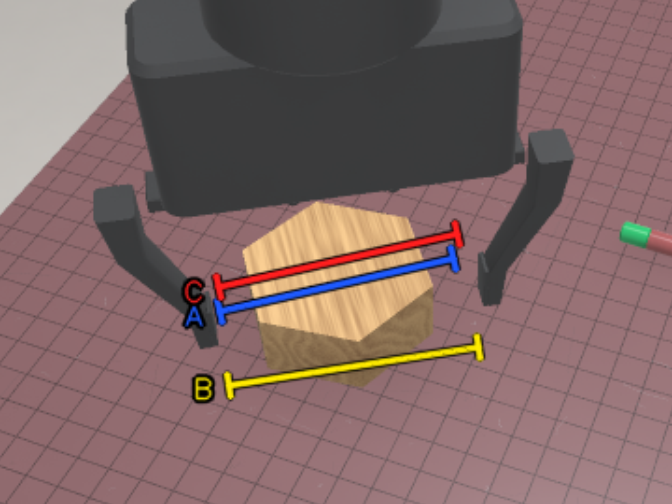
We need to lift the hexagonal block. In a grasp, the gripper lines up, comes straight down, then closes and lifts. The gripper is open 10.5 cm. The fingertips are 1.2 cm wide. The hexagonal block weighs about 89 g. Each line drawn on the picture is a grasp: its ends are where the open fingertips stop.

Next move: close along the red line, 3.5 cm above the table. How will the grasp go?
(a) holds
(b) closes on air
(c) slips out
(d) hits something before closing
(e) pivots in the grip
b
